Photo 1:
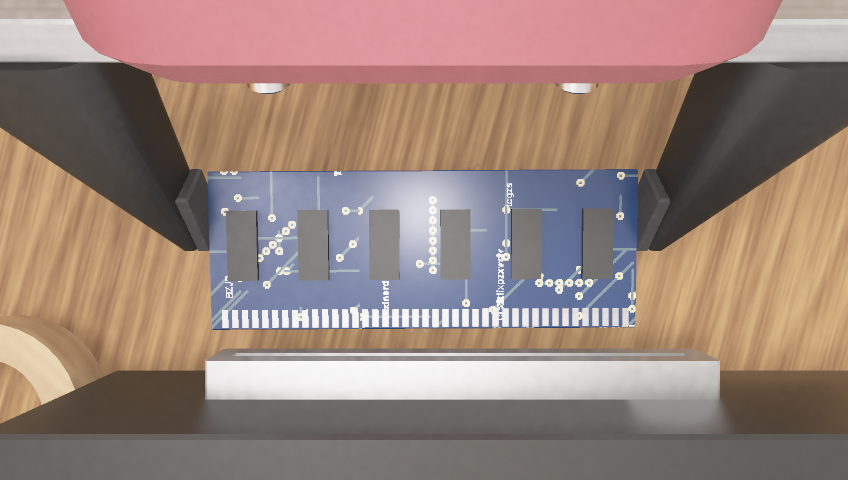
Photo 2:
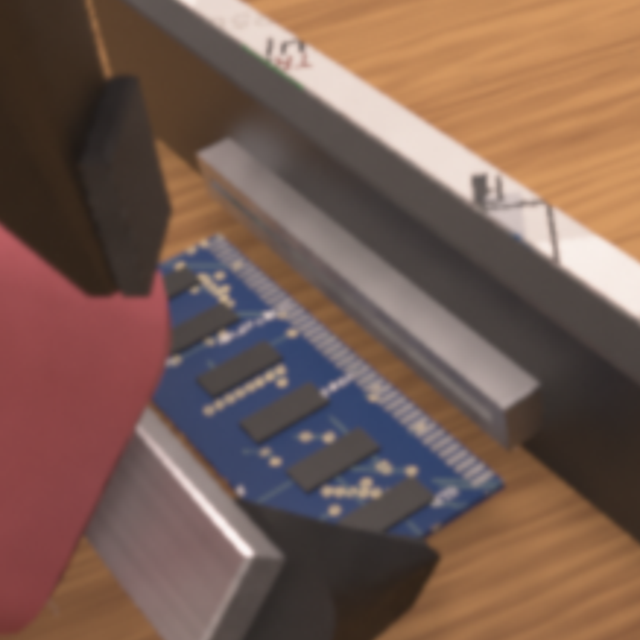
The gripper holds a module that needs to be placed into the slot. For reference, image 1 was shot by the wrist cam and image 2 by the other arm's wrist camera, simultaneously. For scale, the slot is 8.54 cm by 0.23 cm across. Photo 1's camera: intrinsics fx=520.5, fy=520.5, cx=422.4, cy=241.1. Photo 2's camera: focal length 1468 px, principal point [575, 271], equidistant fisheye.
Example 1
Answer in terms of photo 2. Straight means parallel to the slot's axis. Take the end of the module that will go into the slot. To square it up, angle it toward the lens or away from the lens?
Toward the lens
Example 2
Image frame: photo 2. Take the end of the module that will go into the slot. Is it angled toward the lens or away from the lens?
Away from the lens
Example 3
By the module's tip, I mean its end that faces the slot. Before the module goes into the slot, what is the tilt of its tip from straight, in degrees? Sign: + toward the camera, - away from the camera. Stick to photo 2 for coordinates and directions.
-2°
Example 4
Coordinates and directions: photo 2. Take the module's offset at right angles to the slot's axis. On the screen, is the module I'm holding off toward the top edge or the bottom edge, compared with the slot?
bottom
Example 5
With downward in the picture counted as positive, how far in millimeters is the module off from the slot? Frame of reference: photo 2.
+9.7 mm
